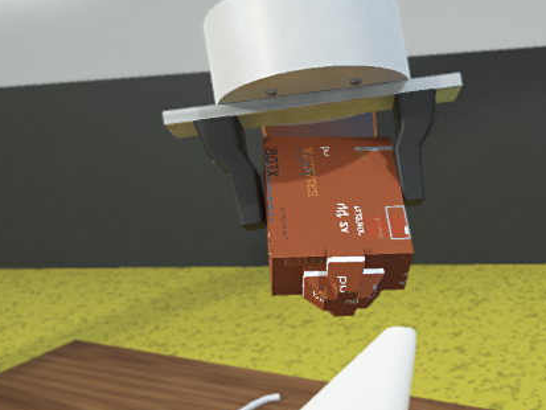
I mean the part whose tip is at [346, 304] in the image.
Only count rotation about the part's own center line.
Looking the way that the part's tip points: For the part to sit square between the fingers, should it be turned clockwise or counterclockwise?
Clockwise
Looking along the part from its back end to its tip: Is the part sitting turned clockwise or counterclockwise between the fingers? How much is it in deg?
10° counterclockwise
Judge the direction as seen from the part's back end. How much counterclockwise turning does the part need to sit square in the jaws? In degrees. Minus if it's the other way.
-10
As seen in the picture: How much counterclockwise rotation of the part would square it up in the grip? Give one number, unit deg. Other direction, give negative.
10
